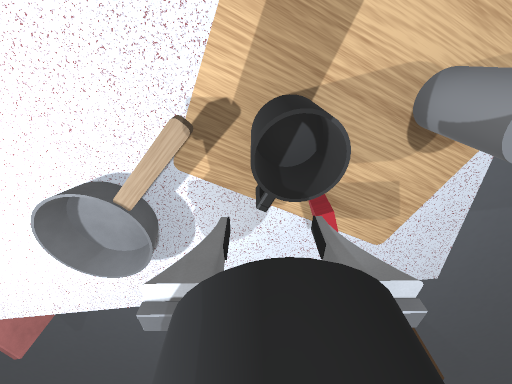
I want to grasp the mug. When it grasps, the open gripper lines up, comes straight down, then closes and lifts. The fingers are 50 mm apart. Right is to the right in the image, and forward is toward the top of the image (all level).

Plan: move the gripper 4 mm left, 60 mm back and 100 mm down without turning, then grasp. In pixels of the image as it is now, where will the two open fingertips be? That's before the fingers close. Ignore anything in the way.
(237, 207) and (281, 207)

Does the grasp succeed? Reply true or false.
false

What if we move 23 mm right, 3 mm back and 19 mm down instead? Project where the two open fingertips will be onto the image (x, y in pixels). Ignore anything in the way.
(266, 208) and (338, 207)

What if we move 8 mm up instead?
(228, 232) and (315, 231)

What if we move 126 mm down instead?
(240, 149) and (285, 149)

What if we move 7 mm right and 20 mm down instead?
(242, 204) and (314, 204)
